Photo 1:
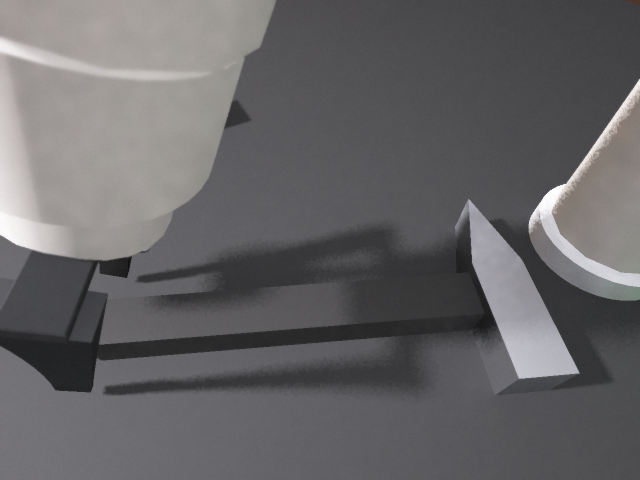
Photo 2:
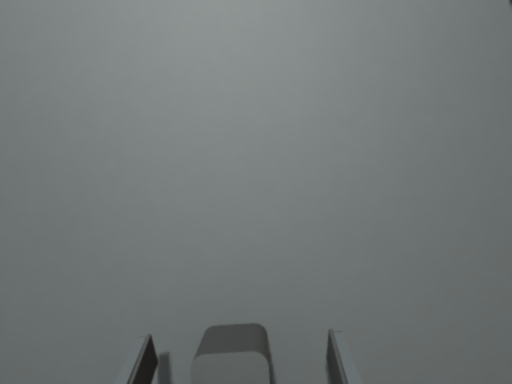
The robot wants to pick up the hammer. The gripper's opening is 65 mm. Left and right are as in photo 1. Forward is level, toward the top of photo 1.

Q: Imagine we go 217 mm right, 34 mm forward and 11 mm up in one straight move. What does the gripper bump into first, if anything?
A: The hammer
